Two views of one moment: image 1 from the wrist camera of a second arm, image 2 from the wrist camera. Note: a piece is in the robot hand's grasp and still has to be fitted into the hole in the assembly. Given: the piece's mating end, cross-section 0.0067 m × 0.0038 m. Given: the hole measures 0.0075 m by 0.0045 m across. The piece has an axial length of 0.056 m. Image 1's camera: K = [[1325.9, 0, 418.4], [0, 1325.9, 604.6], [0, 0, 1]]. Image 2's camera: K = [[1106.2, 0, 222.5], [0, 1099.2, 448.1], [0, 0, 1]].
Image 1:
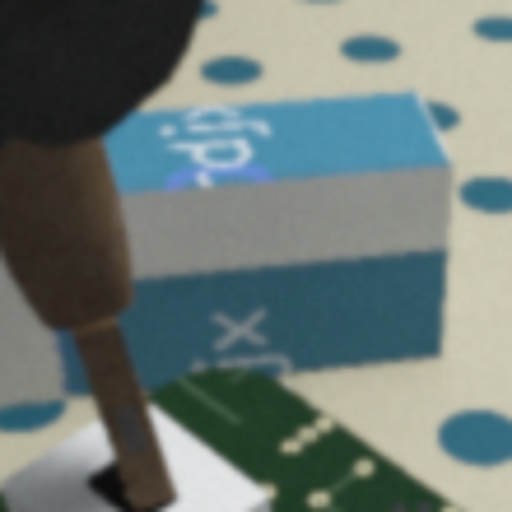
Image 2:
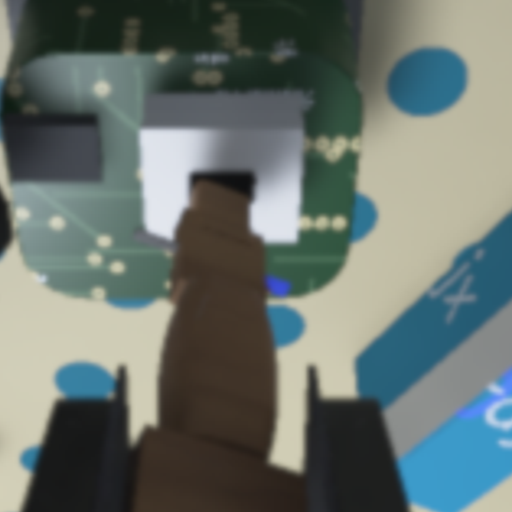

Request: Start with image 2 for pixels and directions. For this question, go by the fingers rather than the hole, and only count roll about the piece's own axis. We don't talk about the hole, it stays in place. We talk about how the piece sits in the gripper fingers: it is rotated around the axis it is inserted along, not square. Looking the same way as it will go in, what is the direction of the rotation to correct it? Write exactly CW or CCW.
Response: CCW
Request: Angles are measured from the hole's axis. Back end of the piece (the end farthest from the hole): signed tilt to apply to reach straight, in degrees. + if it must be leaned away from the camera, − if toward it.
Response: 4°
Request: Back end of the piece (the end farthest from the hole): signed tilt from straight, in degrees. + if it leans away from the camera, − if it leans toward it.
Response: -4°
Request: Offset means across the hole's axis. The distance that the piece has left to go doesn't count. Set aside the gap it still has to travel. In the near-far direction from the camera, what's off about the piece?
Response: It's too far from the camera.
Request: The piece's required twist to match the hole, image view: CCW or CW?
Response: CCW
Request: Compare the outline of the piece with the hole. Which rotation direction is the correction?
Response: Counterclockwise
